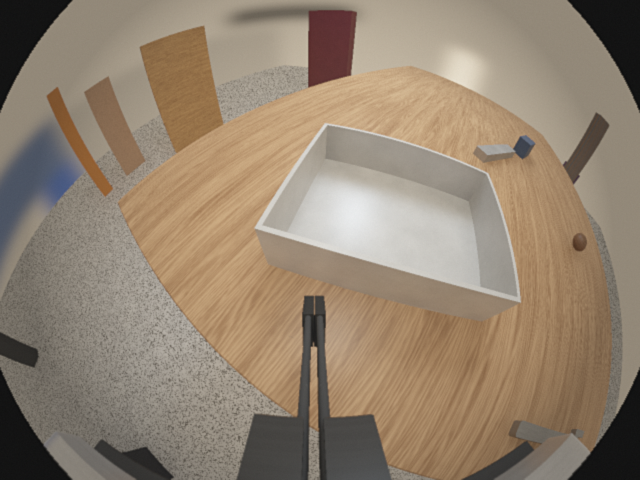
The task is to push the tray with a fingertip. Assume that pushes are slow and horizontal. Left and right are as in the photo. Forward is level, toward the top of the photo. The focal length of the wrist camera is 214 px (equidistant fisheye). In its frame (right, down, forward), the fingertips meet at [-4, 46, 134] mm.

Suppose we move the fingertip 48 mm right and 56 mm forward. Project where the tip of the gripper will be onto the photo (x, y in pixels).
[375, 240]

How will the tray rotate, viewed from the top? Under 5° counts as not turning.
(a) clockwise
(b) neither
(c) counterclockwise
b

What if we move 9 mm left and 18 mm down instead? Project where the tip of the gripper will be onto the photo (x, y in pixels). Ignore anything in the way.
[301, 316]
